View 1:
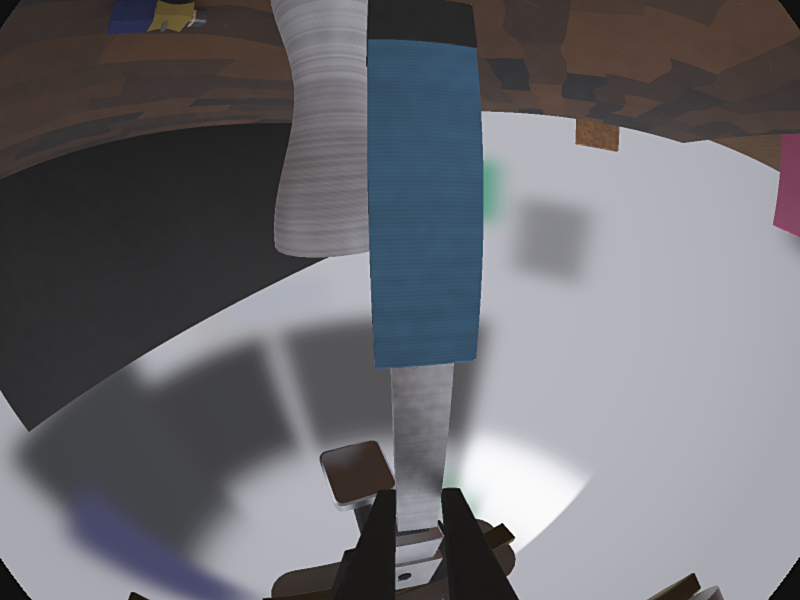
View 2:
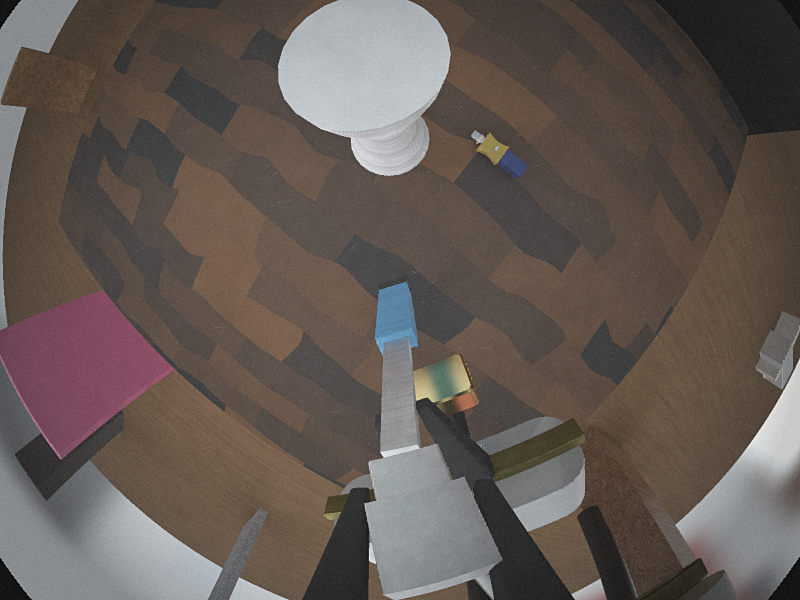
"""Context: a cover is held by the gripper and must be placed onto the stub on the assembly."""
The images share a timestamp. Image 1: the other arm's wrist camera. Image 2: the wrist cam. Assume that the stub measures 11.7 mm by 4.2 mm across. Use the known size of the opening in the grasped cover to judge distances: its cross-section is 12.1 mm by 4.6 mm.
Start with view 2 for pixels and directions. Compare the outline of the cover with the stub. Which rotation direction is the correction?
Counterclockwise
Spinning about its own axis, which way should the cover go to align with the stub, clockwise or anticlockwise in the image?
It should go anticlockwise.
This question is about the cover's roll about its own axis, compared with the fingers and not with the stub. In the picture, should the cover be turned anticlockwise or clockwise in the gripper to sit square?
clockwise
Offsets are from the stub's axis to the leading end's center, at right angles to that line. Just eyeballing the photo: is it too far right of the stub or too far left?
It's too far right.
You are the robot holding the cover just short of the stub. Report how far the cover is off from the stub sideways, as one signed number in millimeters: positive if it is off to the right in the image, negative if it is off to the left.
+1.3 mm
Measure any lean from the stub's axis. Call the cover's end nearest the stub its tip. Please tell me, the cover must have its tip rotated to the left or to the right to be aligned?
To the right.
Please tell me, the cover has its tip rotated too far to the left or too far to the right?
Too far to the left.
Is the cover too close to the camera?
Yes.
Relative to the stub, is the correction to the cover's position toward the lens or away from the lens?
Away from the lens
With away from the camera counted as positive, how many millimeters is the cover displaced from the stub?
-2.0 mm
